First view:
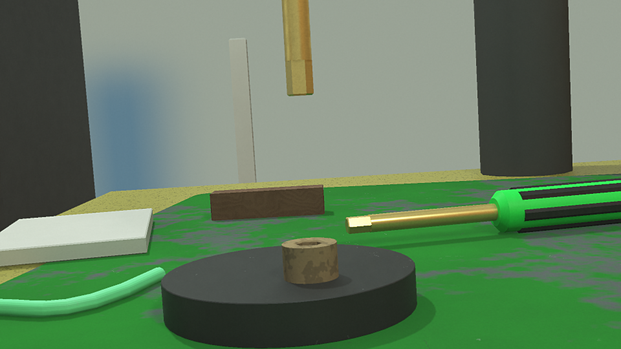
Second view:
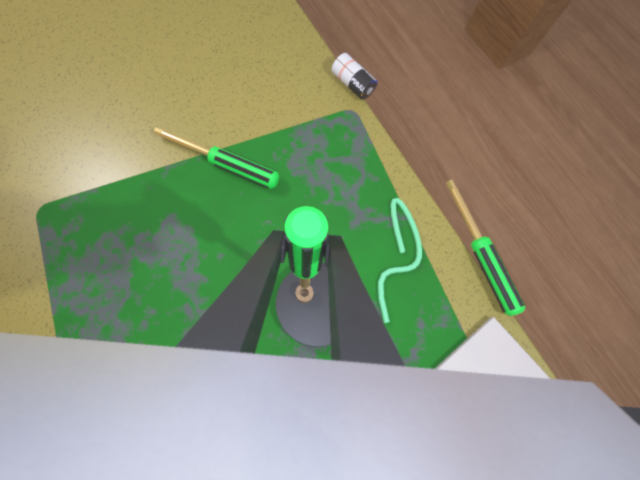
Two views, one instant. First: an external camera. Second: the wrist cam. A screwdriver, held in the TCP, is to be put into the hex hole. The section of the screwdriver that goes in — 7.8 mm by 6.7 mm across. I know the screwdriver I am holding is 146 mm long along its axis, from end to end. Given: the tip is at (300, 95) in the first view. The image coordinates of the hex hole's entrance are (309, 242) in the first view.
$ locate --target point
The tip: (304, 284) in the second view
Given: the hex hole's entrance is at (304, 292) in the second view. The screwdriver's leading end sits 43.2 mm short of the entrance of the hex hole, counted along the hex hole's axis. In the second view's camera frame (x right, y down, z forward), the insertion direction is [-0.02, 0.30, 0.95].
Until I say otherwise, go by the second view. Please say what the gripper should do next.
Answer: It's lined up and straight, so guide it straight in.
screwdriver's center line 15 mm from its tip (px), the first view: (297, 43)
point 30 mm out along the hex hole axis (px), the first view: (302, 141)
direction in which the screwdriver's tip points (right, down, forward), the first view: [0.06, 0.99, 0.09]
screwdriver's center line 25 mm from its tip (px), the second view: (304, 278)
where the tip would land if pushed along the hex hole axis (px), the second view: (304, 292)
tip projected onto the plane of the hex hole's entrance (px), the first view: (309, 242)
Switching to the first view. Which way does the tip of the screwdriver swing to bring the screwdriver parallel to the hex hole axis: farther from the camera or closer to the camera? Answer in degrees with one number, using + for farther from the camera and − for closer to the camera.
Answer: 0.3
